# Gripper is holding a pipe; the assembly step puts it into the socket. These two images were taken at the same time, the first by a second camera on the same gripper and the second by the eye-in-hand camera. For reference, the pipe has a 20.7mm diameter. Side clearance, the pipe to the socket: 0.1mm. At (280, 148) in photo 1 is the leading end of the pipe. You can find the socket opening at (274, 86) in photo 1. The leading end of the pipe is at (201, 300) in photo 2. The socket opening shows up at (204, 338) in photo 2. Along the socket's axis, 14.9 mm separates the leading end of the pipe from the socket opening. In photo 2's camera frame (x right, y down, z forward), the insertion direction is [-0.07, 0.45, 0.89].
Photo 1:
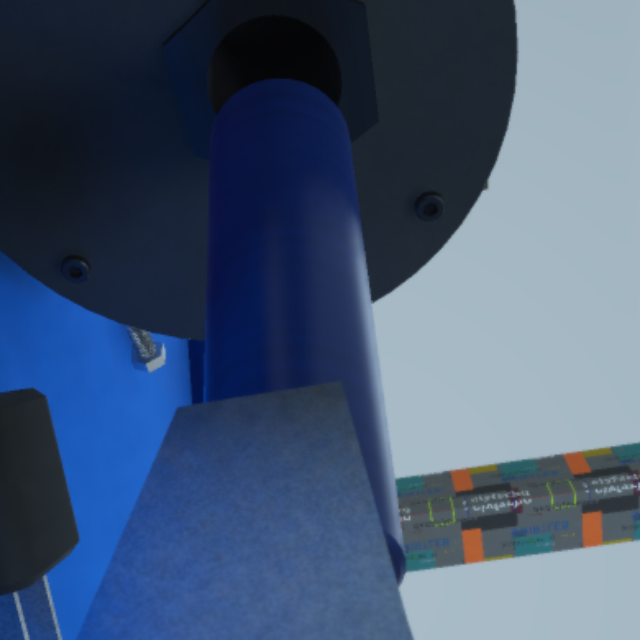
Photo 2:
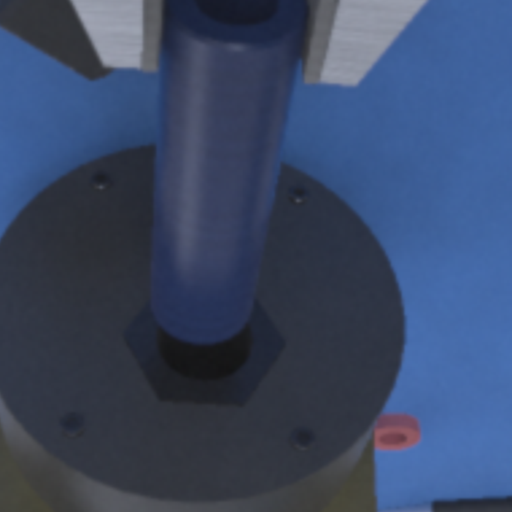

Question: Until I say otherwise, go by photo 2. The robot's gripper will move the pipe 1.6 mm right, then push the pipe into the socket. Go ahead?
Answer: Yes. It's already straight, so go ahead.
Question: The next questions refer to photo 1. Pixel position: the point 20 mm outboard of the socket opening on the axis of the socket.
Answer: (278, 157)
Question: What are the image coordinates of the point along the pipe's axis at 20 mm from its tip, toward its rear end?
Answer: (284, 230)
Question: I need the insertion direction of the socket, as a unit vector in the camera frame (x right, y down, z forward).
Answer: [-0.05, -0.81, 0.58]
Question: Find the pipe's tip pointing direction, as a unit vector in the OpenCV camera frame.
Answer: [-0.05, -0.81, 0.58]
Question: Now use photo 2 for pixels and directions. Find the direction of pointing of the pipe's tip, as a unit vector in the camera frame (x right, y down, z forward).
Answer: [-0.07, 0.45, 0.89]
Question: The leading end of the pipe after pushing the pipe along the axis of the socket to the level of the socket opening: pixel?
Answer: (197, 337)
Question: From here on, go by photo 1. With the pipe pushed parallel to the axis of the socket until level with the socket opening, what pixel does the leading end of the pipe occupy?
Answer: (277, 96)
